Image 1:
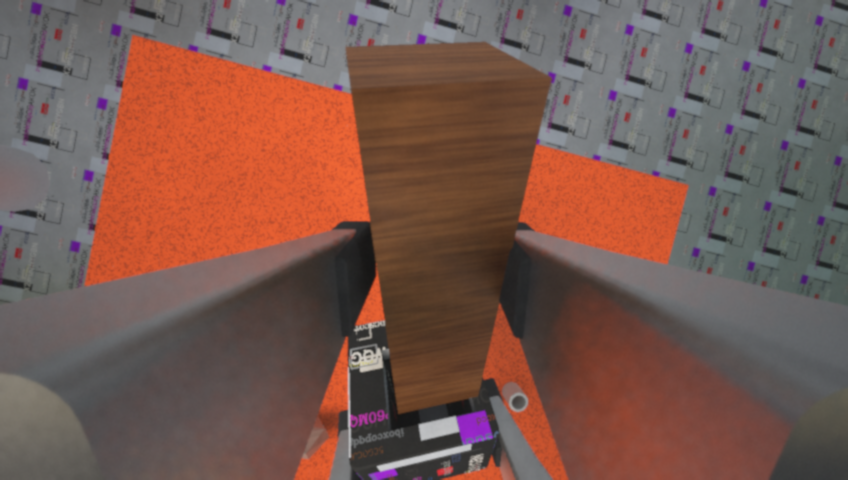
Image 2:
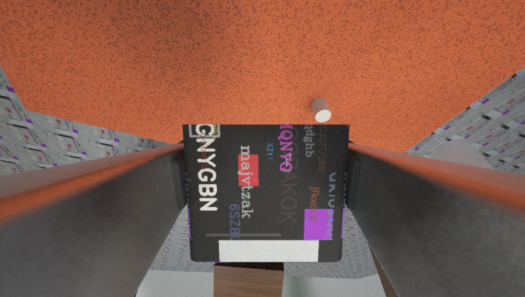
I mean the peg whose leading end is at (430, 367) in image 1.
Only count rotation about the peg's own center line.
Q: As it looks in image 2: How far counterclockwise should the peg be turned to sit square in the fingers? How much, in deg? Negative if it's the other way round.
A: +13

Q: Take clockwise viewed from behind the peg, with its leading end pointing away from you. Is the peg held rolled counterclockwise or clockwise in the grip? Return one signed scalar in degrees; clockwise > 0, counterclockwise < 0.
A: -13

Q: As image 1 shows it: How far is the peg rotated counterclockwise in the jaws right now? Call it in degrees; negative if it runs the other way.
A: +13

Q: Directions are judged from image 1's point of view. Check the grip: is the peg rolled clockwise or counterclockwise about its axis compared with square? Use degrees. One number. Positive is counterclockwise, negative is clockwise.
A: +13
